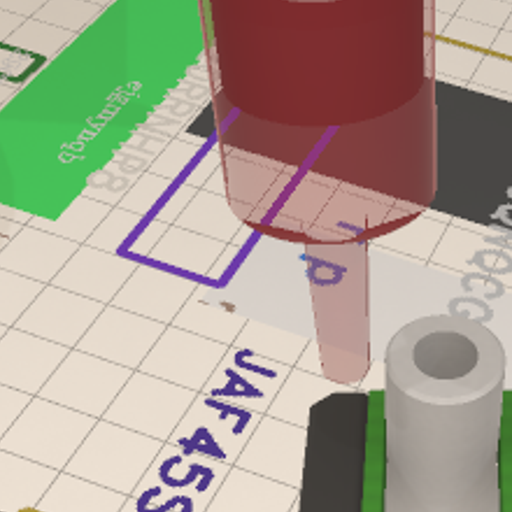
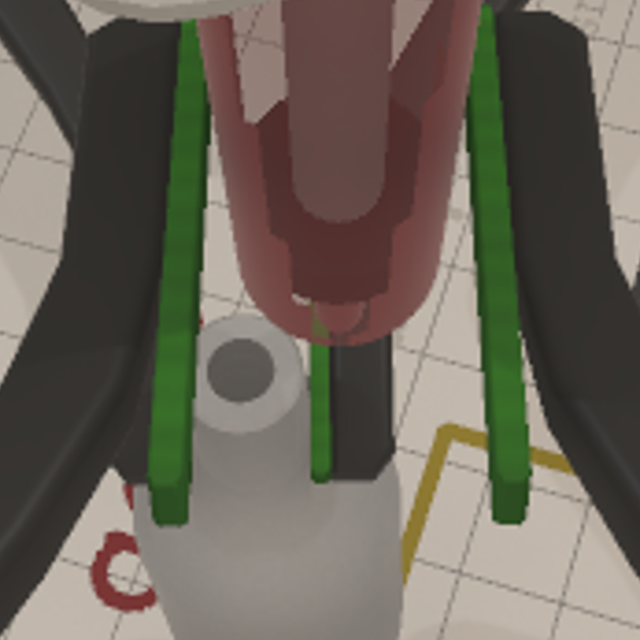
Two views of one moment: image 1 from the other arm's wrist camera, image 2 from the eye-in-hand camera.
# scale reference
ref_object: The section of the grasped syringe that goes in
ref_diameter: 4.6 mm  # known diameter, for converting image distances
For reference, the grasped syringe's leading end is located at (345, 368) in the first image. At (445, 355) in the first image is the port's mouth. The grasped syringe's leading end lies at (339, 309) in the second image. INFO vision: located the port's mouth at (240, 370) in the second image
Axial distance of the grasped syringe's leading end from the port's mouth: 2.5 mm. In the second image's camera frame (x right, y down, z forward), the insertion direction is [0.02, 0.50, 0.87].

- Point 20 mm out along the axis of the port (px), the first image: (453, 156)
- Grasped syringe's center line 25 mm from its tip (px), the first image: (322, 63)
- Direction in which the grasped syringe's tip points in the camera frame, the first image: [0.00, 0.72, 0.69]
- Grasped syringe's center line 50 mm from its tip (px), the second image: (337, 54)
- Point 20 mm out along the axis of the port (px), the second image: (218, 260)
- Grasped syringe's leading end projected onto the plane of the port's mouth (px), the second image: (340, 322)
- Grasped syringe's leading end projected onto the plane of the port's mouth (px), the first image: (347, 389)

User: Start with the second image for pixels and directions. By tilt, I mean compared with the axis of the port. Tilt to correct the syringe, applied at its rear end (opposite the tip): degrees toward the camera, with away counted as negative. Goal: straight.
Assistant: -8.2°

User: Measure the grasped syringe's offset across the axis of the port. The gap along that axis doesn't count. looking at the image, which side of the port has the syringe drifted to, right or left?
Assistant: right

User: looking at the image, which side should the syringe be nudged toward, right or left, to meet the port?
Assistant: left

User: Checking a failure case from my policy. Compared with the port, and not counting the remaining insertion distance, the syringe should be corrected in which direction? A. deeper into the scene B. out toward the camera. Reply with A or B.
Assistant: B

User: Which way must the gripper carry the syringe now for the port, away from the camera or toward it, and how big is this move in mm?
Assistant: Toward the camera, 3 mm.

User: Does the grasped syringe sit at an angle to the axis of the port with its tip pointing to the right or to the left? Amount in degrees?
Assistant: Left, 0.5 degrees

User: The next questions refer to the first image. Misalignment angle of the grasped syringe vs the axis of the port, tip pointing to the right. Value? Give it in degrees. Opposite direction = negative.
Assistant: 1.3

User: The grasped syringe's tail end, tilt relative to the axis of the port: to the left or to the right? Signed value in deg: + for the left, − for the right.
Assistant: 1.3

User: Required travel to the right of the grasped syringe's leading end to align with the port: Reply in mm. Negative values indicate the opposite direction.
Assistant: 8
